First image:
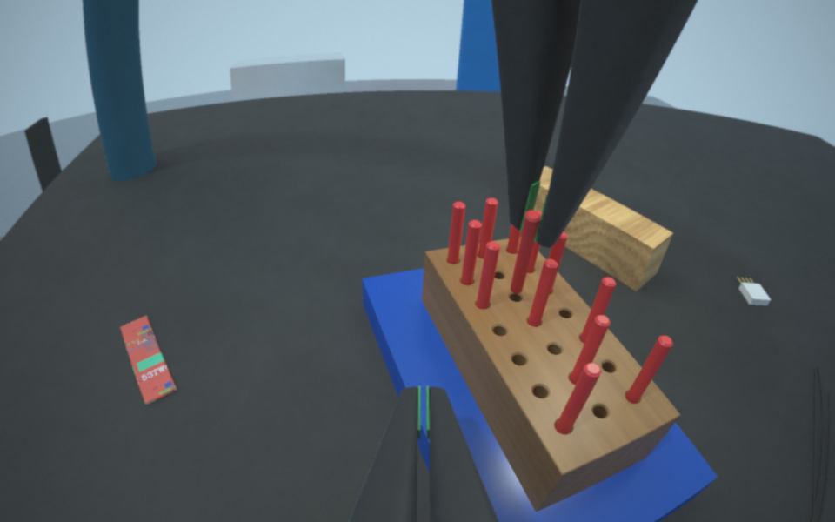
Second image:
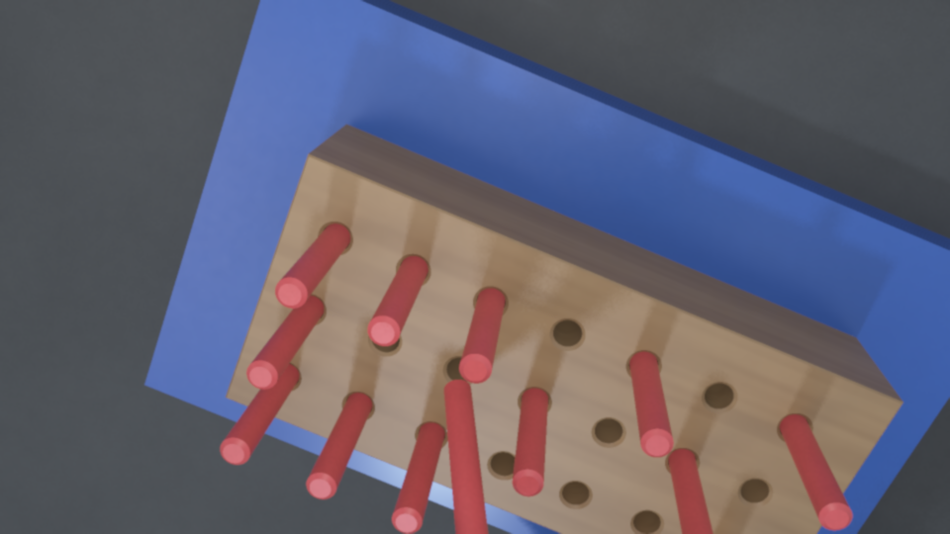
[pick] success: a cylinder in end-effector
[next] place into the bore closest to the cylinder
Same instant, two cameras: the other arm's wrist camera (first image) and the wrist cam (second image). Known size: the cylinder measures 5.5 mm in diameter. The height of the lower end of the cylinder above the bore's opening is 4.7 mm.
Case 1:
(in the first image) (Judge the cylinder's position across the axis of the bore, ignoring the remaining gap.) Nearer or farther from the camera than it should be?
nearer
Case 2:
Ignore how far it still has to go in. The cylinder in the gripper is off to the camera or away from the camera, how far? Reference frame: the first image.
To the camera, 0.9 mm.
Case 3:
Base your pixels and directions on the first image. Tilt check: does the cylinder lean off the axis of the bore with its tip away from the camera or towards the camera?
Away
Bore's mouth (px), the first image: (515, 296)
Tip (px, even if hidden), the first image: (516, 289)
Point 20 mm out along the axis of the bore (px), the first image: (524, 260)
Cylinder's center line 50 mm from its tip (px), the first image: (533, 216)
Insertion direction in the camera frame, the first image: [-0.06, 0.81, 0.58]
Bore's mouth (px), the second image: (460, 371)
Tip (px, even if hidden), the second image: (457, 386)
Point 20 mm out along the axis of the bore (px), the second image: (447, 419)
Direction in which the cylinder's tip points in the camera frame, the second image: [-0.09, -0.61, 0.79]
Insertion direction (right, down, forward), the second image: [0.10, -0.33, 0.94]
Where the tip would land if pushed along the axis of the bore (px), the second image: (459, 376)
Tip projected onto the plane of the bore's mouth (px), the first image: (514, 297)
